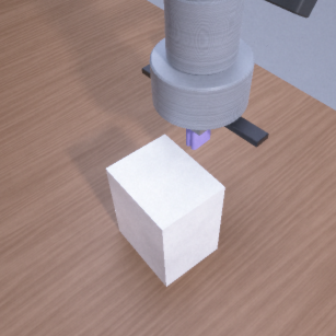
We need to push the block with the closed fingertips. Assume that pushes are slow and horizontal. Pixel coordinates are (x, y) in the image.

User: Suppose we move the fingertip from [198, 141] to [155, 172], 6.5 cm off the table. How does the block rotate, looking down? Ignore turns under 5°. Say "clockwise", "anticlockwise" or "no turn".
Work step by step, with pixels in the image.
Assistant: In the image, it goes mostly left.
The center of mass is at [165, 211]. Projected to the push's height, it's at [165, 199].
The push's line passes above the center of mass.
Pushing left, above the center of mass, turns it counterclockwise.
Answer: anticlockwise
